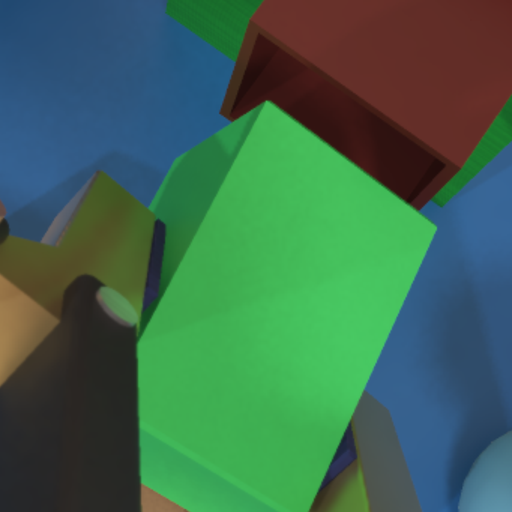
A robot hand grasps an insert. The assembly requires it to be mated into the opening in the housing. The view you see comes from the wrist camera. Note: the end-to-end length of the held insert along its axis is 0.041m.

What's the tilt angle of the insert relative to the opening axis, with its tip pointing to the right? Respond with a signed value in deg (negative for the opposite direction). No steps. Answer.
-7.9
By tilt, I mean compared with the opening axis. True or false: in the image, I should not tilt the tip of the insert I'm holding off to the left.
True
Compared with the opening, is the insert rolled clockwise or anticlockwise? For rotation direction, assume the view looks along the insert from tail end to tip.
clockwise
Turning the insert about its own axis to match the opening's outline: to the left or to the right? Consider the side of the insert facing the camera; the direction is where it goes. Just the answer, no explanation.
left
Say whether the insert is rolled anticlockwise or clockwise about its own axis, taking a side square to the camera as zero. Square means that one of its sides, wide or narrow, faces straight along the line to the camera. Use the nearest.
clockwise
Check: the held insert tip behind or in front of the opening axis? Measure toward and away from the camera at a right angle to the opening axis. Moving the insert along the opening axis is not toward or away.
behind
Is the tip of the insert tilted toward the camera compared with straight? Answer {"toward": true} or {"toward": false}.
{"toward": false}
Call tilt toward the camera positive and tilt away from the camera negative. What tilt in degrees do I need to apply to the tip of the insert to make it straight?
+6.4°
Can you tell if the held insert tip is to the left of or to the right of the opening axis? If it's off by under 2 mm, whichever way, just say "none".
none
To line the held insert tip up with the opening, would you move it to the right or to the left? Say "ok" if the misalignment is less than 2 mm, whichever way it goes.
ok
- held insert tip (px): (301, 187)
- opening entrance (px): (328, 138)
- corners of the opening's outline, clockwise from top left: (258, 32), (446, 165), (387, 227), (229, 115)
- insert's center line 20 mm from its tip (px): (236, 318)
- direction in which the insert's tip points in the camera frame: [0.43, -0.85, 0.31]
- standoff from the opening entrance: 7.2 mm
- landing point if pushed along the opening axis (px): (332, 145)
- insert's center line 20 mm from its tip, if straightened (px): (214, 310)
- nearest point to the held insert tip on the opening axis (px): (298, 181)
